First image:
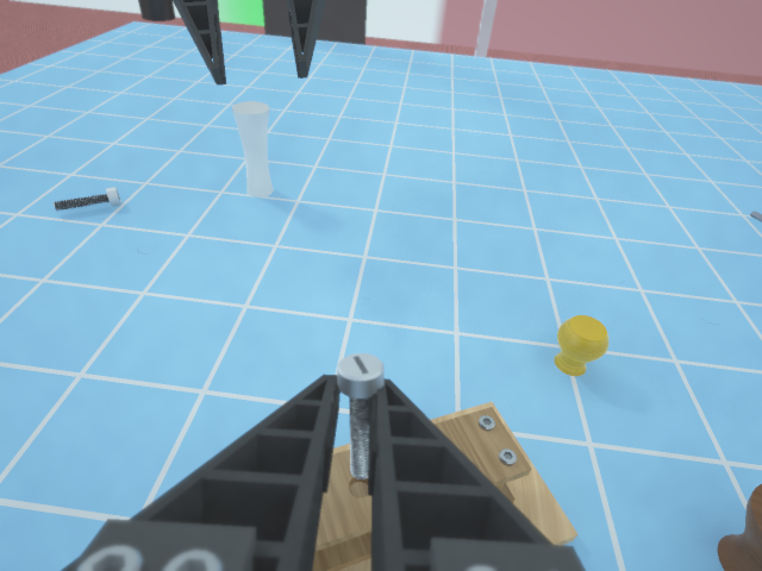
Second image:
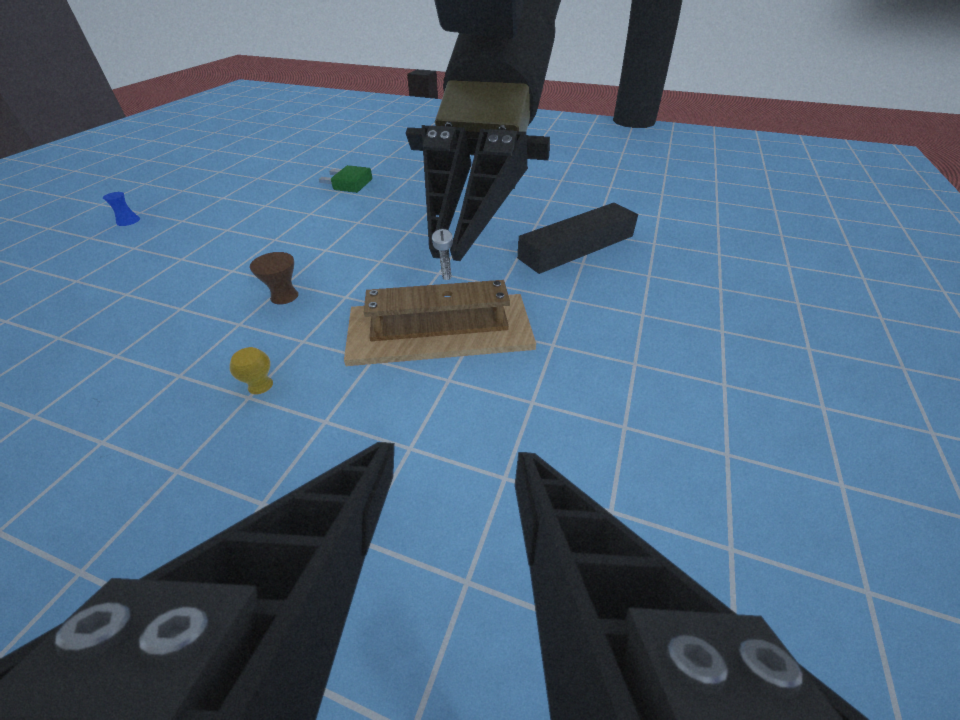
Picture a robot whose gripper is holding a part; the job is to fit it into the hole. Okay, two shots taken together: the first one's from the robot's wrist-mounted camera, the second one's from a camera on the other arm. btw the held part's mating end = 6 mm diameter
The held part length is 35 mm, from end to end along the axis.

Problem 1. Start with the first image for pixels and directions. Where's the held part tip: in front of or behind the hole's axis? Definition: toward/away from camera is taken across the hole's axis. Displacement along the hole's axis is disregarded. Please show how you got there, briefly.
The first image: leading end at (361, 471), hole at (360, 486)
The second image: leading end at (446, 276), hole at (447, 294)
Let g be the gap along the axis, d the offset away from the first image's camera, and s the offset to the right in the first image
s ≈ 0.0 mm
In the first image it looks 3.9 mm out along the axis: 0.45 g + 0.9 d = 3.9
In the second image it looks 10.6 mm out along the axis: 0.81 g - 0.54 d + 0.21 s = 10.6
Solving: g = 12.0 mm, d = -1.7 mm
So: In front

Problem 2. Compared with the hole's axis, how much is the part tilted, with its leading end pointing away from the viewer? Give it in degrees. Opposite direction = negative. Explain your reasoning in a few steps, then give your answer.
Leading end at (361, 471)
30 mm back along its center line: (360, 380)
If it were straight, that would be at (366, 405)
The difference has a component of 27.5 px away from the viewer
At about 3.45 px/mm, that's 27.5 / 3.45 = 8.0 mm
Its top leans asin(8.0 / 30) = 15° that way, so its leading end points toward the viewer
So: -15
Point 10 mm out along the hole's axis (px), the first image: (361, 469)
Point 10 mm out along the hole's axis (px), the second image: (446, 280)
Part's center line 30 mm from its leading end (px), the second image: (442, 241)
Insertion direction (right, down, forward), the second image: [0.00, 0.72, 0.70]
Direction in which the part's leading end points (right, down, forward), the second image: [0.01, 0.50, 0.87]
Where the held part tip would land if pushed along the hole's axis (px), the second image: (447, 292)
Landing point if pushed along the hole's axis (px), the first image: (359, 492)
